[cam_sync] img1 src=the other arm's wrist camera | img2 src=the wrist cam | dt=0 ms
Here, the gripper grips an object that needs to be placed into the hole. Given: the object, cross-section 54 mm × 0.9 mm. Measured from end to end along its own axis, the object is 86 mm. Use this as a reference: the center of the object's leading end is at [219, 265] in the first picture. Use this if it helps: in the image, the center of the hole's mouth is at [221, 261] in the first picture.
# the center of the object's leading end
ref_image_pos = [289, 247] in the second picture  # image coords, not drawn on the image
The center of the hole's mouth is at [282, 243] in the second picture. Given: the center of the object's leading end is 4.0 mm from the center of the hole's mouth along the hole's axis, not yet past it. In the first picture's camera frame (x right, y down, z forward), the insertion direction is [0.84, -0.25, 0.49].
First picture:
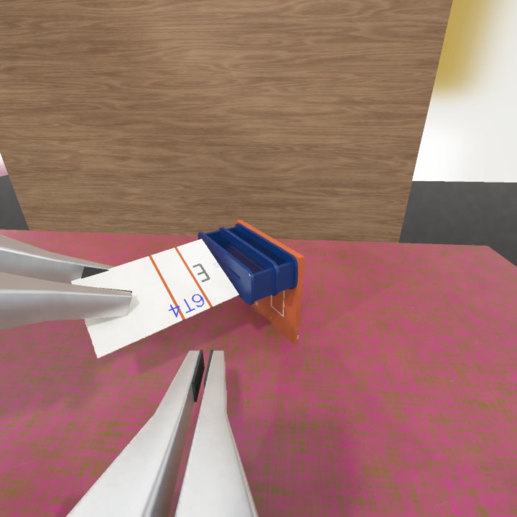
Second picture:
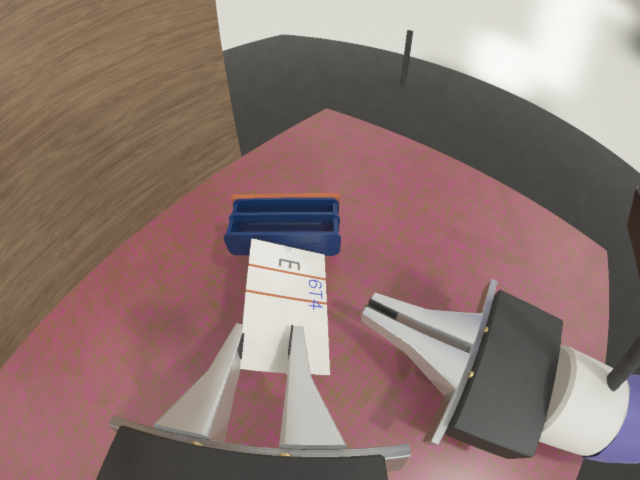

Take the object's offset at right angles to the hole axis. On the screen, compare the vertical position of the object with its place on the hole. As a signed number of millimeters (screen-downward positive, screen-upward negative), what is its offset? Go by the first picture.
+2.1 mm

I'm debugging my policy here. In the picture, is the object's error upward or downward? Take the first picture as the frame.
Downward

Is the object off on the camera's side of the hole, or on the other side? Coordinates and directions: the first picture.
the camera's side

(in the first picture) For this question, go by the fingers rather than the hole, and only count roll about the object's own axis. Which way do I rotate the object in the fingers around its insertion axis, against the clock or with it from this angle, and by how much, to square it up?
Against the clock, 25°

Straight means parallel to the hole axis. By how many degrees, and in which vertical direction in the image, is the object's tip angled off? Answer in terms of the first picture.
4° up

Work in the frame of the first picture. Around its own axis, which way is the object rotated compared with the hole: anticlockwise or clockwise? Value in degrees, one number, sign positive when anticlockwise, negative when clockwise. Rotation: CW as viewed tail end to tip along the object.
-25
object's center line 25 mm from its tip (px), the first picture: [185, 278]
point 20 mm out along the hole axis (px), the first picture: [194, 269]
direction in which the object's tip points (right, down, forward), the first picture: [0.82, -0.32, 0.48]
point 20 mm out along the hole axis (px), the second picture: [280, 266]
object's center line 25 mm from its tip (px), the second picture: [288, 279]
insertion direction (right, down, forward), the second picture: [0.00, -0.78, 0.63]
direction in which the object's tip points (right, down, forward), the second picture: [-0.03, -0.82, 0.57]
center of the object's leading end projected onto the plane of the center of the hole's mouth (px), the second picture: [289, 242]
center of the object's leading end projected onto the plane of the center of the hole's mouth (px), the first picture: [224, 263]
